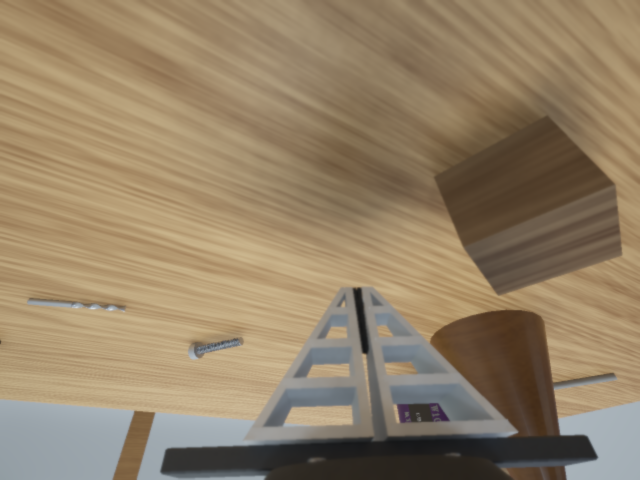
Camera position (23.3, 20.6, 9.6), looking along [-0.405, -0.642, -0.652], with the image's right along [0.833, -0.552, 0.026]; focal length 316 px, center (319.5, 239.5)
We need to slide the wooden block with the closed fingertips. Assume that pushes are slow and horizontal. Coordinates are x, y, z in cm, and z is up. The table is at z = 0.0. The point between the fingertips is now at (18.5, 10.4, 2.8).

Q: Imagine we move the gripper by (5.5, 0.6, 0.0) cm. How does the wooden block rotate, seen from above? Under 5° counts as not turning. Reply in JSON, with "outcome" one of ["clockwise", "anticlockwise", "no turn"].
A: {"outcome": "clockwise"}

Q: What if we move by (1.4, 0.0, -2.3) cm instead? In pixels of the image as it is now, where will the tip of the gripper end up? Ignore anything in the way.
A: (378, 234)

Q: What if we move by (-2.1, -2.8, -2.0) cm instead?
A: (343, 293)

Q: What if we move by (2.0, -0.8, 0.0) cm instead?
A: (410, 282)

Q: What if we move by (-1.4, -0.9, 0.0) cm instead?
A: (337, 308)

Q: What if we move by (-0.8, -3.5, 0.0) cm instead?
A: (376, 326)

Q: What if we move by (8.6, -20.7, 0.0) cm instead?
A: (599, 376)

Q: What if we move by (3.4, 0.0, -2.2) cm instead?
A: (424, 217)

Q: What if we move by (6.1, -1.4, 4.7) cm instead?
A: (604, 392)
